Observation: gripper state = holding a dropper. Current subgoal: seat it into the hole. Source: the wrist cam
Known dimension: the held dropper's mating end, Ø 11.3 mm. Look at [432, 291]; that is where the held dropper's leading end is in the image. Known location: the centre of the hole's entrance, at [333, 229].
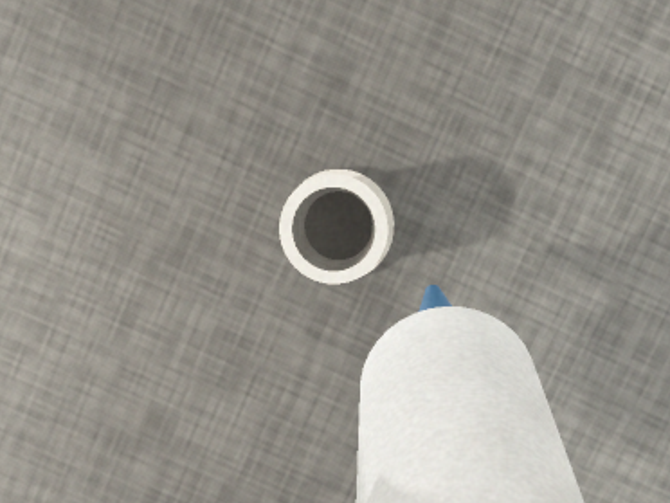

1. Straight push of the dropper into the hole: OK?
No. Swing the dropper's rear end 13° toward the top of the picture, pivoting on its leading end. Shift the dropper 14 mm to the left and 9 mm toward the top of the picture. Then slide it straight in.
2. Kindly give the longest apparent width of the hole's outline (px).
84 px
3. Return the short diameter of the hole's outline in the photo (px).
82 px
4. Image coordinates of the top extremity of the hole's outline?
[333, 187]
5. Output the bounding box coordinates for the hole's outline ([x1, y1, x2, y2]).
[292, 187, 375, 271]
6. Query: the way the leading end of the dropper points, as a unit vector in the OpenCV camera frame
[0.00, -0.40, 0.92]
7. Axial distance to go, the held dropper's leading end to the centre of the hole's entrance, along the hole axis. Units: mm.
Can't tell exactly when looking along the axis: probably 0 to 10 mm. A look from the side would help.
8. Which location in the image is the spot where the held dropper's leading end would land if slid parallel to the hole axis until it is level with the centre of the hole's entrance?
[432, 291]
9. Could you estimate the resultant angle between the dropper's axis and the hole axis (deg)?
13°
